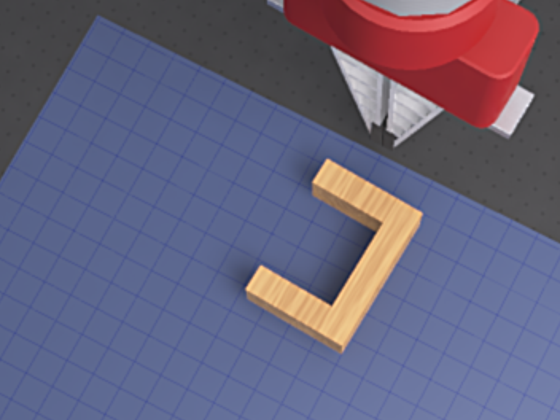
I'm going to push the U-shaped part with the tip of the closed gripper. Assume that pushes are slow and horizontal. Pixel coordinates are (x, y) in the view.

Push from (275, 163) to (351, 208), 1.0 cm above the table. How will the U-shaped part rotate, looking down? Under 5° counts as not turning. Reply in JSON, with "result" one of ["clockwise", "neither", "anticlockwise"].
{"result": "clockwise"}

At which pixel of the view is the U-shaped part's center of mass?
(345, 263)
